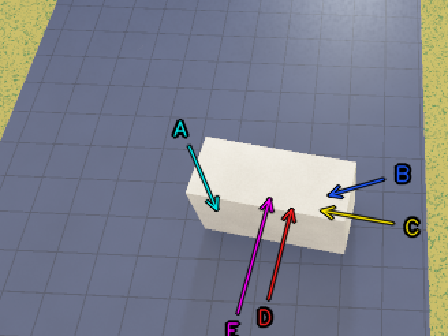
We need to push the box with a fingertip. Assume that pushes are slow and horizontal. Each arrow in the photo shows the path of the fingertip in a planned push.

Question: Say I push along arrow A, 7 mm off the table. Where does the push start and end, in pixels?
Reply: From (189, 146) to (216, 209)

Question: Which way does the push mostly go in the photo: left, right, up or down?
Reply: down

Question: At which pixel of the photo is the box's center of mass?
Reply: (276, 197)

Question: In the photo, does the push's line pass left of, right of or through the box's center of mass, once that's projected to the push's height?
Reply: Left of it

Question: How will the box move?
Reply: It slides, and turns counterclockwise by about 20° (seen from above).
